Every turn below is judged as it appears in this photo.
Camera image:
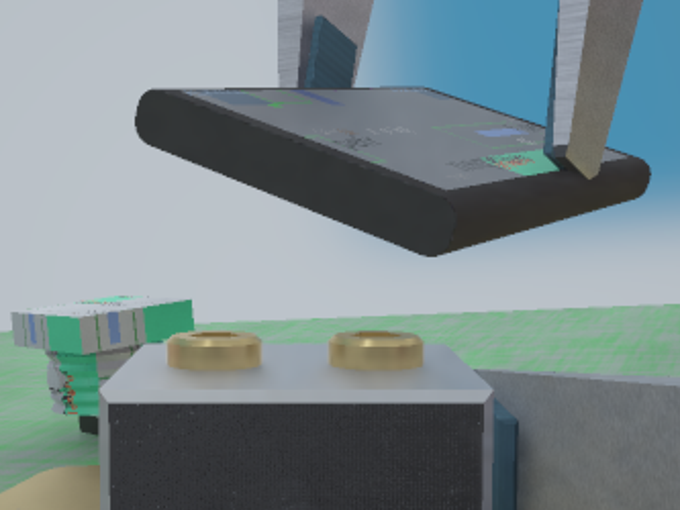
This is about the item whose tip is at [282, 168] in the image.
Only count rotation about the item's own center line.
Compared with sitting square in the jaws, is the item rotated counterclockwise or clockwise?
Clockwise

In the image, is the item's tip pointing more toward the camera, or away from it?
Toward

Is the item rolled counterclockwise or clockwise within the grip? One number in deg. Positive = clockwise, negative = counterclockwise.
+23
